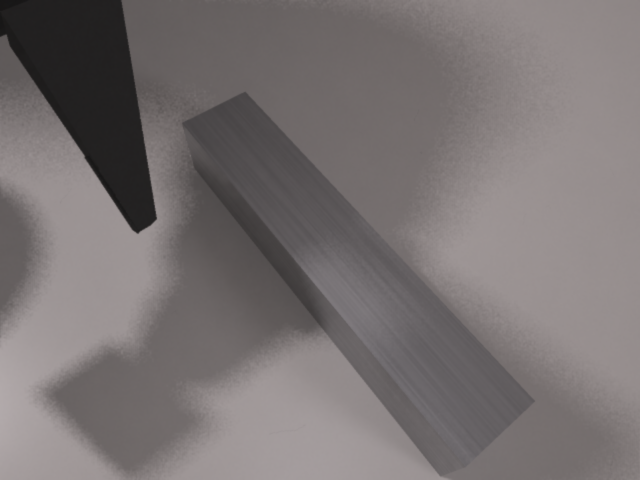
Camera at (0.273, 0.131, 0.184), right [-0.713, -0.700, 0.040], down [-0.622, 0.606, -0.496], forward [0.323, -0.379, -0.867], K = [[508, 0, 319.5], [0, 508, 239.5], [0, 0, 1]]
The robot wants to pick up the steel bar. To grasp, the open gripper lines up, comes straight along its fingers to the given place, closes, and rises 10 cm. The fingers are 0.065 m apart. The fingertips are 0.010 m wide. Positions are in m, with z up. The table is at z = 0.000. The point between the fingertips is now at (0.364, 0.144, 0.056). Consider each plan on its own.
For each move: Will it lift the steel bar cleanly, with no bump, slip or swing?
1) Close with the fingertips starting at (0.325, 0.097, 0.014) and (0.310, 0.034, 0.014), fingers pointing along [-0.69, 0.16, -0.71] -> Yes
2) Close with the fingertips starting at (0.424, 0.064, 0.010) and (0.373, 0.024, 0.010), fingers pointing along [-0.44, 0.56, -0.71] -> No
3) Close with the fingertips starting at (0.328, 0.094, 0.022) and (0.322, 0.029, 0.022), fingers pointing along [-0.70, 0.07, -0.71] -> Yes
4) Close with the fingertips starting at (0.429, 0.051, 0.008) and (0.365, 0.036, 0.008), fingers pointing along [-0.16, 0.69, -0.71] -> No
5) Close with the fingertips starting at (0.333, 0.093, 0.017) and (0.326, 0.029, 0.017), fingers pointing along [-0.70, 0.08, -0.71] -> Yes
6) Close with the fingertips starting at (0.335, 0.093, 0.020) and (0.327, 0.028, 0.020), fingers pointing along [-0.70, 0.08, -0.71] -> Yes
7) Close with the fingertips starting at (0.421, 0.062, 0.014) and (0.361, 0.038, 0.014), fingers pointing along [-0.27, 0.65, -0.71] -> No
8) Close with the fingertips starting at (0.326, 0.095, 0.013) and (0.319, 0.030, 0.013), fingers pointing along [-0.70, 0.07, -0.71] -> Yes
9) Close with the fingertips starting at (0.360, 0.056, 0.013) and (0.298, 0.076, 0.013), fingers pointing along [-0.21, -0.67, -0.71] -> No
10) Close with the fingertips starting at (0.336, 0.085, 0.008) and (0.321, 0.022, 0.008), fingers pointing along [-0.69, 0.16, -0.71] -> Yes
